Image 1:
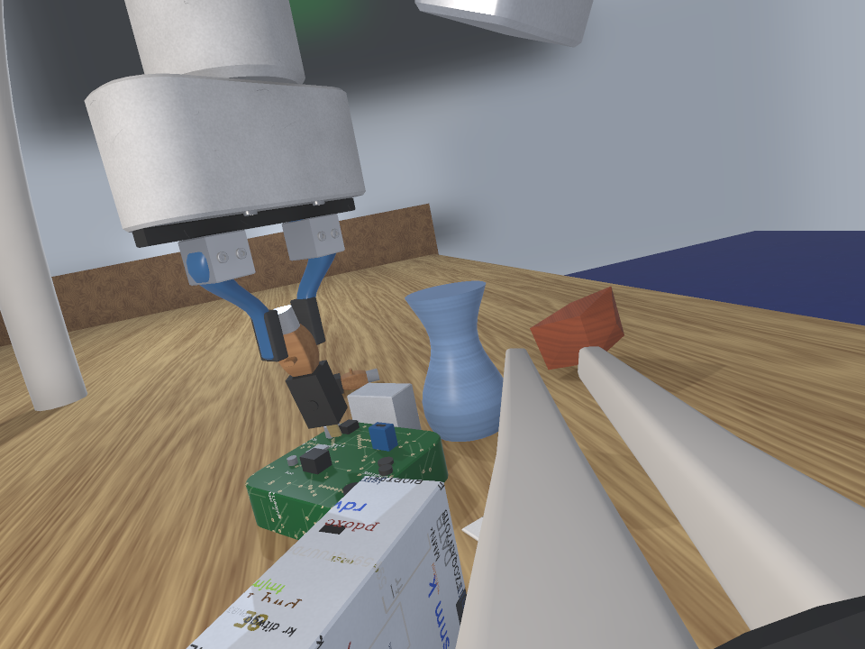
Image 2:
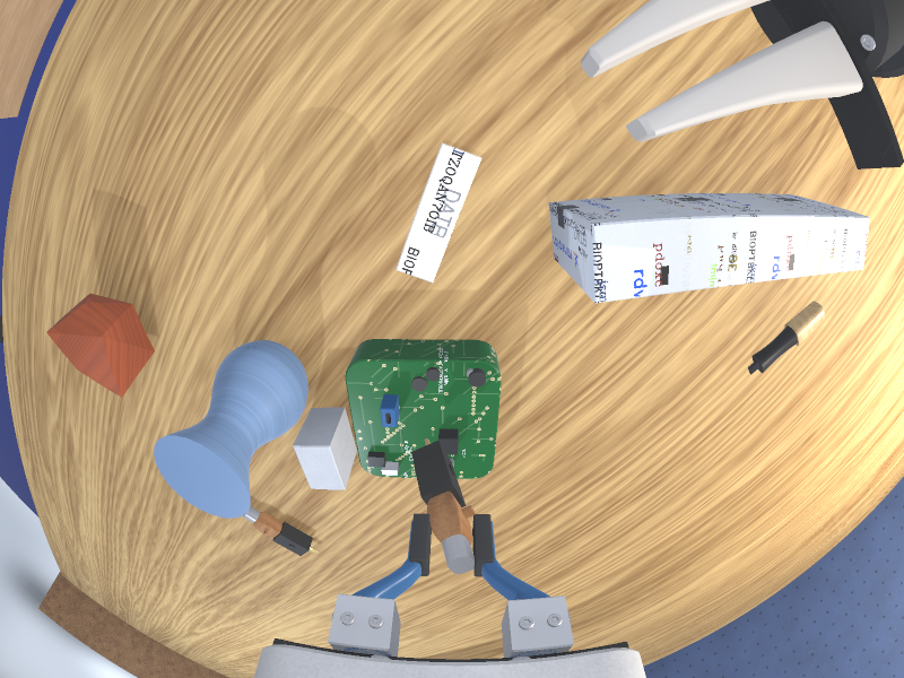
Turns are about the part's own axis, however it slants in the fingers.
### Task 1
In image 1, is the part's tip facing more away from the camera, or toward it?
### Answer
away
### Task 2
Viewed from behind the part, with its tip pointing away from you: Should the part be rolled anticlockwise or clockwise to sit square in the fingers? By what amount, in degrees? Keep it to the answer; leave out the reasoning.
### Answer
clockwise, 22°
